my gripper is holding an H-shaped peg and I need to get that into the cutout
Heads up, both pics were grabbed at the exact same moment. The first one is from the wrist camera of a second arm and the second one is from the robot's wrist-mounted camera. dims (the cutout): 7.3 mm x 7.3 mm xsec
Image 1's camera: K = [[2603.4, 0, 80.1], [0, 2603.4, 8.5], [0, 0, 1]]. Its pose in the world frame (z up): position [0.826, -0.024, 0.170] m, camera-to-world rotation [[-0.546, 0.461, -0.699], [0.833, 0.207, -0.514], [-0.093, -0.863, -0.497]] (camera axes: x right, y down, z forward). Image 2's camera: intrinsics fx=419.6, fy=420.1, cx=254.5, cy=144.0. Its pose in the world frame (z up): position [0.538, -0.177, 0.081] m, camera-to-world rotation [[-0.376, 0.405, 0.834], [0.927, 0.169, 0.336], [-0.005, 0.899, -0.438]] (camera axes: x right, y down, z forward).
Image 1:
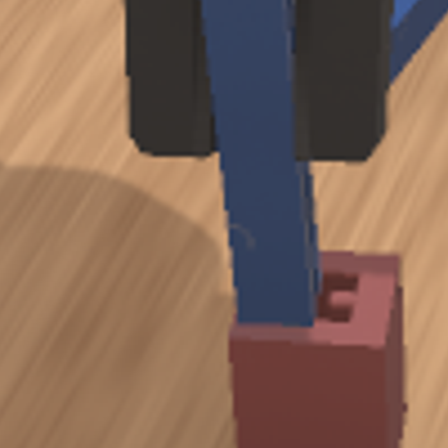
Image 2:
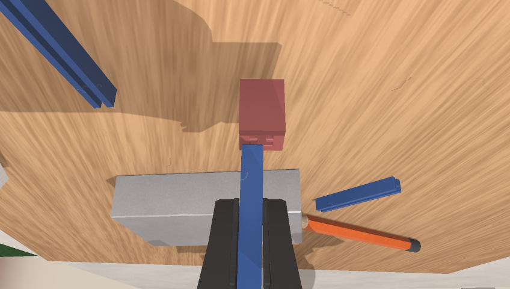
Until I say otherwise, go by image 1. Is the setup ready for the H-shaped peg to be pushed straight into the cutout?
No. Tilt the H-shaped peg's back end 4° away from the camera, pivoting on its tip. Move the H-shaped peg 3.4 mm right and 2.5 mm away from the camera. Then guide it straight in.
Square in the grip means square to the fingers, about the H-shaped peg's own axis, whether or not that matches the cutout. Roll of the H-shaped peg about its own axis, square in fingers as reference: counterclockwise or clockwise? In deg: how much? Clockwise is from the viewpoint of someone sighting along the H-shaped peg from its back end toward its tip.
0°
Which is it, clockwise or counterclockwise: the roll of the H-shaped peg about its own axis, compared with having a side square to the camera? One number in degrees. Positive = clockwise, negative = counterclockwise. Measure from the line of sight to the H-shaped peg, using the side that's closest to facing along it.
+11
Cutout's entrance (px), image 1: (315, 295)
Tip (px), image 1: (280, 304)
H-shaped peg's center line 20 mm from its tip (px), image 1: (263, 136)
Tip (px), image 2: (252, 147)
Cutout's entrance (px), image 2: (261, 140)
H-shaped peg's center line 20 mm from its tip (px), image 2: (251, 206)
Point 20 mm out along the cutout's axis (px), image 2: (261, 199)
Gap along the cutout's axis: 1.0 mm
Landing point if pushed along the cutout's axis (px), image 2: (252, 145)
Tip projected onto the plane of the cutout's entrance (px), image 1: (281, 313)
